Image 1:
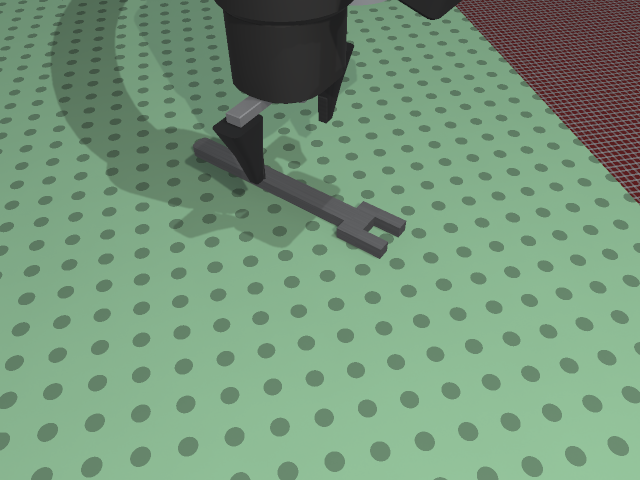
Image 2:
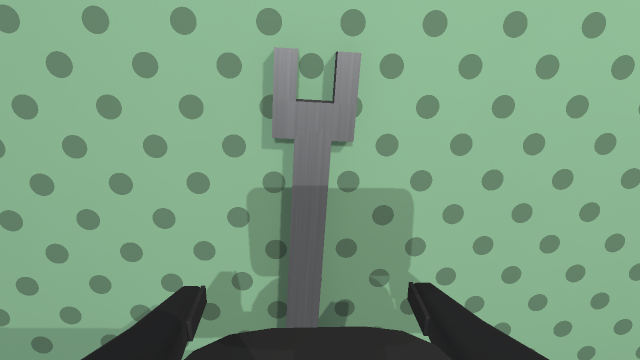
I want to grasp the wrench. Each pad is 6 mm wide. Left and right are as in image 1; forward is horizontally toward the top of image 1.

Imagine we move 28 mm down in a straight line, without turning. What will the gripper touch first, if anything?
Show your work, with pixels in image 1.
Path of the gripper's tip: (293, 148) to (295, 184)
Height above the table: 38 mm to 10 mm
Nothing is in the way.
Answer: Nothing
